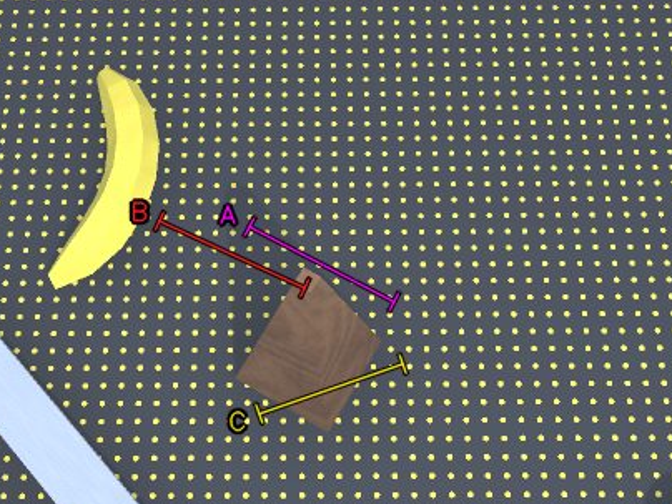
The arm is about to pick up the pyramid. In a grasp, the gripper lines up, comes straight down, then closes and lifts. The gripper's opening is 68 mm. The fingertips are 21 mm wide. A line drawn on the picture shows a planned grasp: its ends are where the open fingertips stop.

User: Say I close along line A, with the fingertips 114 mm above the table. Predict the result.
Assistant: It's held firmly, and lifts cleanly.
